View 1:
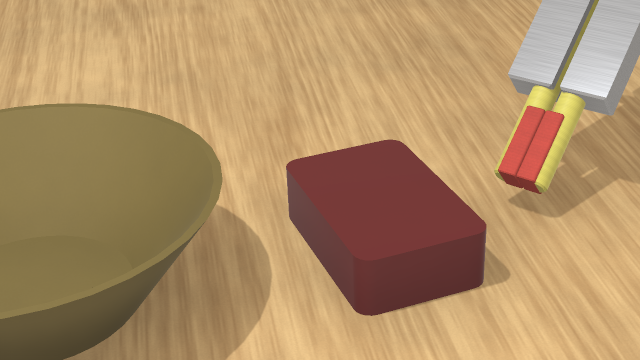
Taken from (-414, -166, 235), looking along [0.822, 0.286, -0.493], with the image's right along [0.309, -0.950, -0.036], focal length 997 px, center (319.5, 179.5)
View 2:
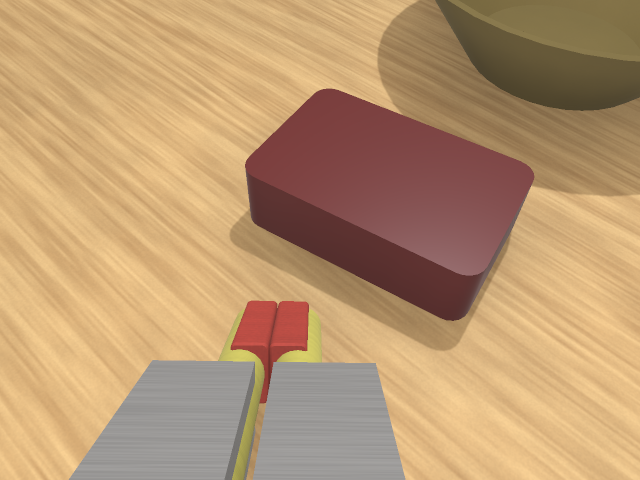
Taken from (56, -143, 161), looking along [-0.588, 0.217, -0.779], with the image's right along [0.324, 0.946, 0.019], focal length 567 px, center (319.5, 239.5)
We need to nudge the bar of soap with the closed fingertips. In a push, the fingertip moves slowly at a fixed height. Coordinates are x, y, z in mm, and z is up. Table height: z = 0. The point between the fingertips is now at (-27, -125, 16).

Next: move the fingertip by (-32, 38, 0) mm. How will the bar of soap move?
It slides along with almost no turn.
